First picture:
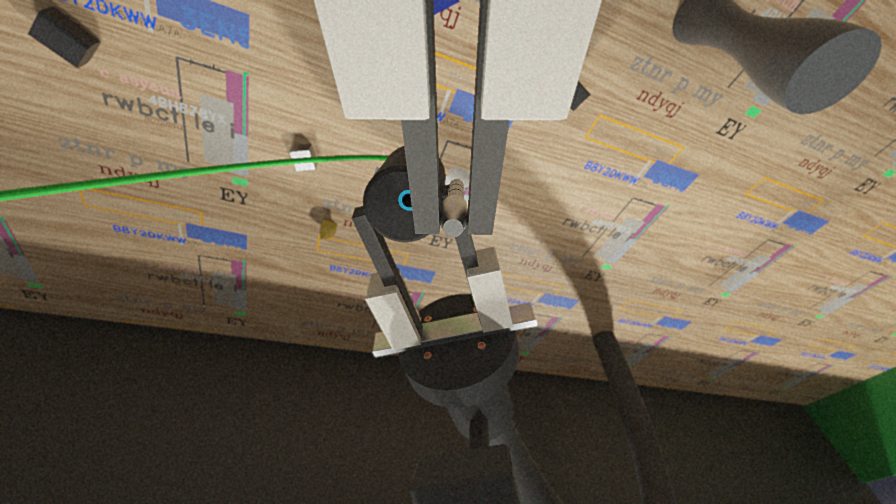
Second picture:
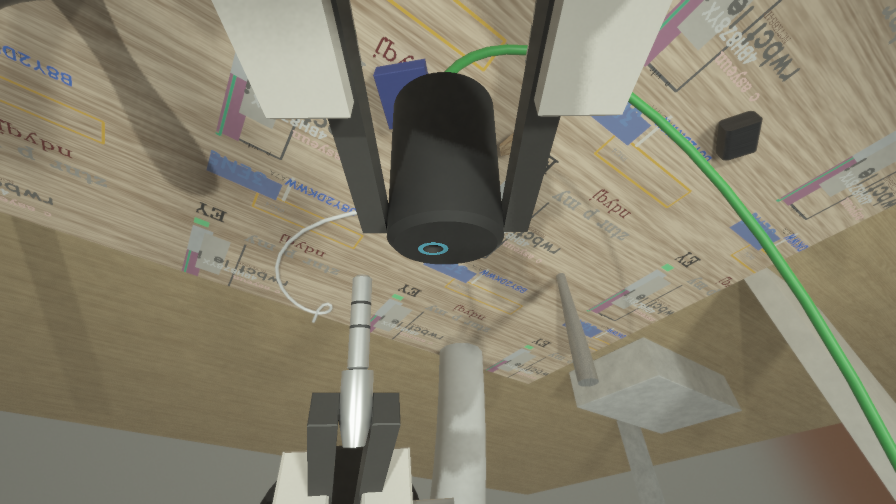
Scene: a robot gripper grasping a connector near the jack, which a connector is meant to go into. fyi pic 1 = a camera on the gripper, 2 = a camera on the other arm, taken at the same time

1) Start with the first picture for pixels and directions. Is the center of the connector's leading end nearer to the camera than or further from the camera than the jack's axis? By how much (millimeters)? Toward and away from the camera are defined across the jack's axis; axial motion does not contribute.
14 mm nearer
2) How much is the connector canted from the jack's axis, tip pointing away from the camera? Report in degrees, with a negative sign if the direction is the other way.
0
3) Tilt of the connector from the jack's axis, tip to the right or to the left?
right
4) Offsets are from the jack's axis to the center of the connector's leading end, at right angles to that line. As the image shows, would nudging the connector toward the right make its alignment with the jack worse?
Yes
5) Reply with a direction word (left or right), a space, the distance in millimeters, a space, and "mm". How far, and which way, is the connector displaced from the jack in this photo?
right 20 mm
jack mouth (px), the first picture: (409, 200)
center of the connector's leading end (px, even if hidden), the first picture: (456, 185)
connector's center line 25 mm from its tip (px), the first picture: (455, 203)
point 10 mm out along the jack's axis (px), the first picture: (406, 207)
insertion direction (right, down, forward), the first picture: [0.03, -0.44, 0.90]
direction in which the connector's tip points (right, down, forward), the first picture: [0.05, -0.43, 0.90]
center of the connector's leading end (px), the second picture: (362, 276)
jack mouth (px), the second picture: (433, 248)
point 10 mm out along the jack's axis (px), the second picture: (433, 277)
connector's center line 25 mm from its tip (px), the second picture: (358, 354)
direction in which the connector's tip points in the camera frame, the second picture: [-0.03, -0.93, 0.38]
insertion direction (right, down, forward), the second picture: [-0.01, -0.92, 0.39]
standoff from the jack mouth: 8 mm
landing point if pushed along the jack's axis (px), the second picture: (364, 254)
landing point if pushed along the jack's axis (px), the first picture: (456, 180)
